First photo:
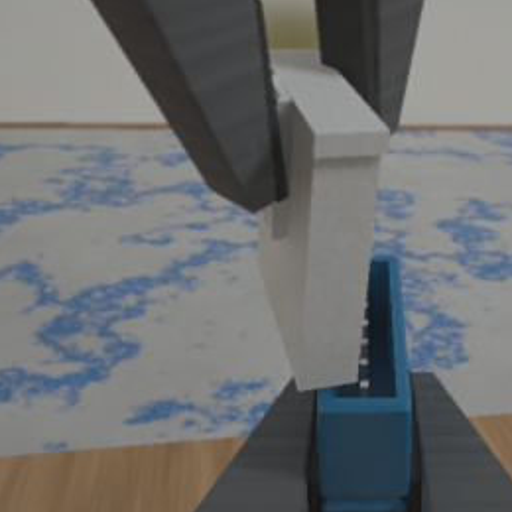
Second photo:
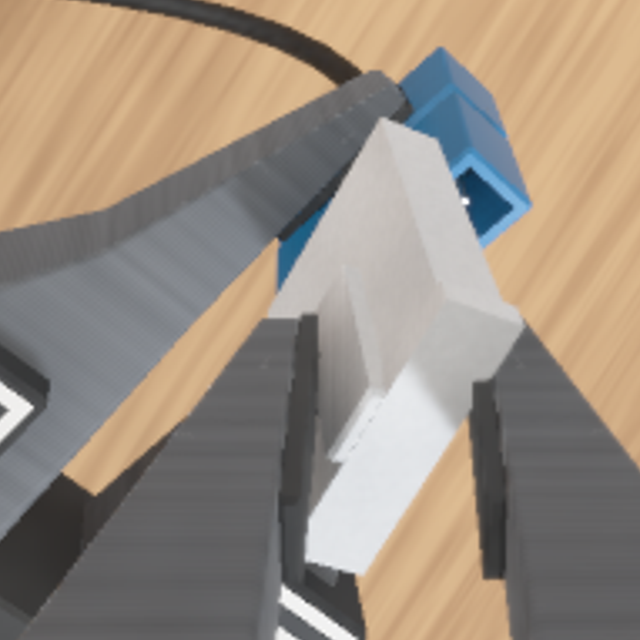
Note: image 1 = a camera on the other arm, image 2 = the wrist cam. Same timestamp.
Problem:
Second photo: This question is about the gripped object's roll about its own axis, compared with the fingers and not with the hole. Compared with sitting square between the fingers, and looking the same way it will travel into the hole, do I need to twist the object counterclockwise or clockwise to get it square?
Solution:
counterclockwise
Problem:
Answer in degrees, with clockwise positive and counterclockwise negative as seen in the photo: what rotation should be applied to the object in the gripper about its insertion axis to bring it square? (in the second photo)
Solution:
-29°
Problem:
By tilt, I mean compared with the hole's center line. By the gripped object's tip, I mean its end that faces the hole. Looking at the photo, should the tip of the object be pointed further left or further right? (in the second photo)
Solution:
It should be pointed further right.
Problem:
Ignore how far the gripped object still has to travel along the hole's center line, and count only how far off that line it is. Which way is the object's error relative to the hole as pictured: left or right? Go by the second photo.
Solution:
Left
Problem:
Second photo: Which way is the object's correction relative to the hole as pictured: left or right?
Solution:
Right
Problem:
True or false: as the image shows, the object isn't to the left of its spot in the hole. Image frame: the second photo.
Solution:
False
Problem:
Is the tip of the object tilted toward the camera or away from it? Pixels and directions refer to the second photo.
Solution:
toward
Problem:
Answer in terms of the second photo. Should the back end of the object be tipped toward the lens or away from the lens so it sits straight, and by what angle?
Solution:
Toward the lens, 3°
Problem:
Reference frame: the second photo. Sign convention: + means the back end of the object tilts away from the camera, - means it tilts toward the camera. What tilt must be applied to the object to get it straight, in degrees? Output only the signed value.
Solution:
-3
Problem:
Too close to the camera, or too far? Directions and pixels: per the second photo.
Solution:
Too close.
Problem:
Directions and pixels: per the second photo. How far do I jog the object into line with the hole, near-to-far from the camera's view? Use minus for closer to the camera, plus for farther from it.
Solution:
+5.0 mm
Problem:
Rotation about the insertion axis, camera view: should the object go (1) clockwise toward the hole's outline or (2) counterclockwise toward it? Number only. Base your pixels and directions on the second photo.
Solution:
1
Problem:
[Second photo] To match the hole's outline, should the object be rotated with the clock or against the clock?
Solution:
with
